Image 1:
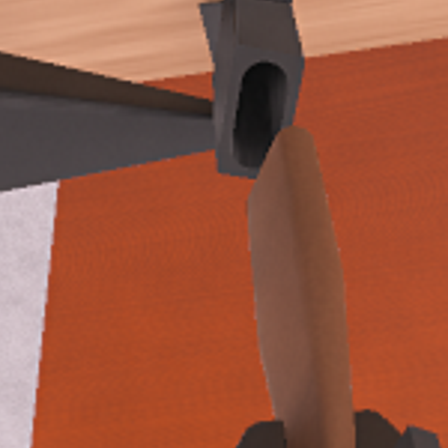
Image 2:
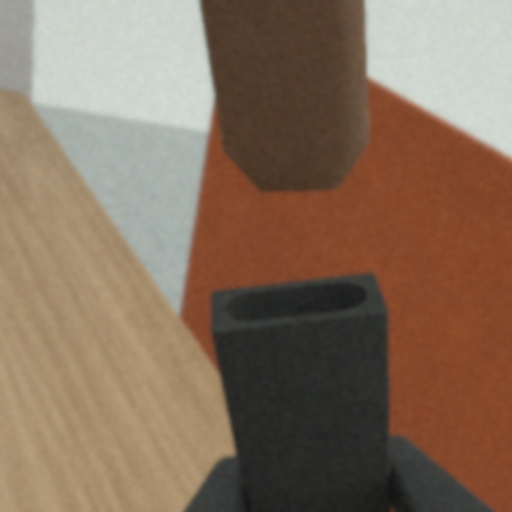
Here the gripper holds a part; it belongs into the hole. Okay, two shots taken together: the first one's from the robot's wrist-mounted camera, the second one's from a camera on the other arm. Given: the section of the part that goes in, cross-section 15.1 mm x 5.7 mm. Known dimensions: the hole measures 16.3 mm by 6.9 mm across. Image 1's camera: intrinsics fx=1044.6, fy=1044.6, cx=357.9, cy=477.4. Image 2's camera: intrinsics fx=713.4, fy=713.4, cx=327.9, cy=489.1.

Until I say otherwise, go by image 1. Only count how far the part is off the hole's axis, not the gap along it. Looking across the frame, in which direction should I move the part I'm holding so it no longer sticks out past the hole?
To the left.
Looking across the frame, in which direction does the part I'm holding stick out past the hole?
To the right.
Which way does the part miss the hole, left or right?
right
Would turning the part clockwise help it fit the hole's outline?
No.
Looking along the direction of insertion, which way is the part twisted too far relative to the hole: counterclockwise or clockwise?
clockwise
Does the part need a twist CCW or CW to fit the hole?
It needs a 13° twist CCW.
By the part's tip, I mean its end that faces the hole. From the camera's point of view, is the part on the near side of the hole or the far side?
The far side.
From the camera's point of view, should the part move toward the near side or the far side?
Toward the near side.
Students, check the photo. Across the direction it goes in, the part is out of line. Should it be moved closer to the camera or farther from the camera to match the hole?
Closer
